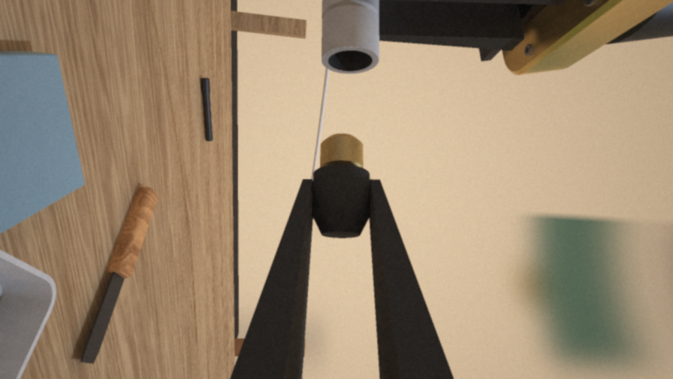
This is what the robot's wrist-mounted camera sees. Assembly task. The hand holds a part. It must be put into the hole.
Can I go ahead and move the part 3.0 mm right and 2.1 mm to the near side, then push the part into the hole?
Not yet. Swing the part's back end 13° to the far side, pivoting on its tip. Then make that move, and push it straight in.
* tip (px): (341, 140)
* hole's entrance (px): (350, 61)
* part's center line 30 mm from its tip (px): (341, 217)
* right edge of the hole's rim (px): (372, 61)
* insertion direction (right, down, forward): [0.01, -1.00, 0.08]
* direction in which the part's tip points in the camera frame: [0.02, -0.95, 0.30]
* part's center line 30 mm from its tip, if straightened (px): (341, 219)
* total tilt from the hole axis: 13°
